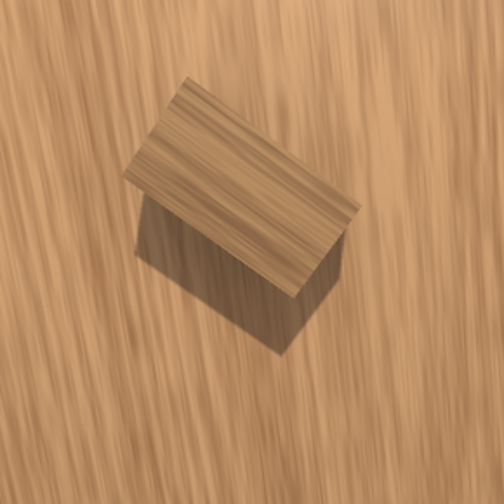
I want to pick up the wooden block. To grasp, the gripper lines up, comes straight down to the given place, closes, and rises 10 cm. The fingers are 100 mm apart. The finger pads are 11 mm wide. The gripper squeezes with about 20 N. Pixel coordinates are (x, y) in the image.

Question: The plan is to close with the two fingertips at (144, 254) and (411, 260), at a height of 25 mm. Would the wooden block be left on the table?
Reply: Yes
